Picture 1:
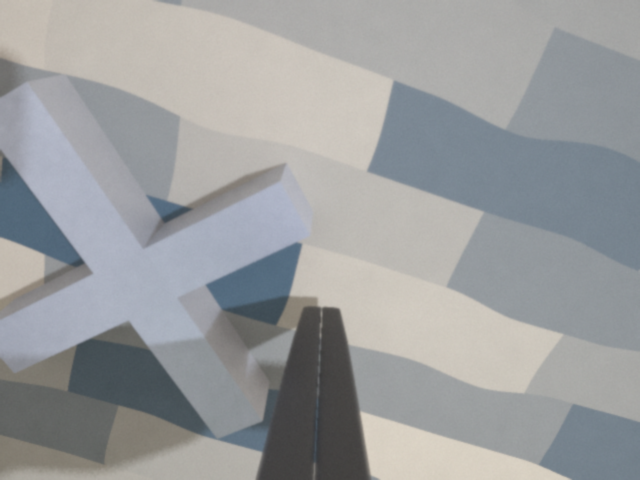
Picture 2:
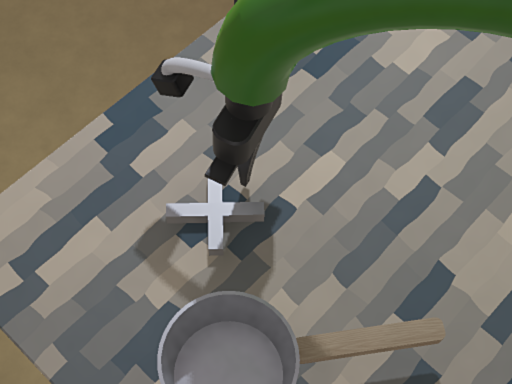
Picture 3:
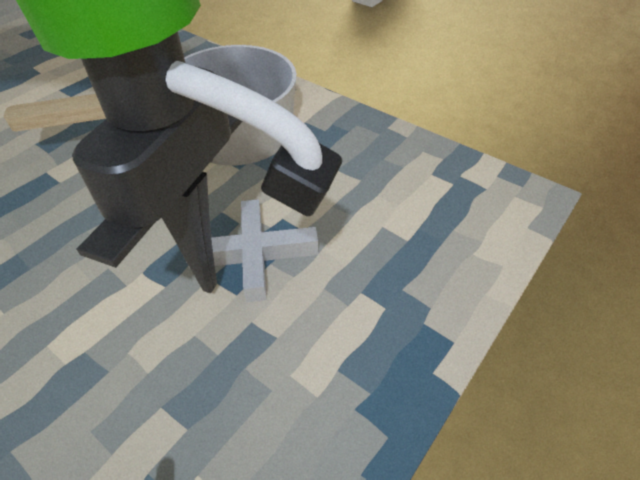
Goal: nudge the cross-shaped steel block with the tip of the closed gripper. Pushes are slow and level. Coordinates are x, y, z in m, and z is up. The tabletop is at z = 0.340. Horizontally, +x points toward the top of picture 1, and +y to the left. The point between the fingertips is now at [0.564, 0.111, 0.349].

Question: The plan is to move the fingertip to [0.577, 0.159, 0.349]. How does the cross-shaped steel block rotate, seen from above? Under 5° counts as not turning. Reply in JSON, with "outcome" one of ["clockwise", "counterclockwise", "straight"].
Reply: {"outcome": "straight"}
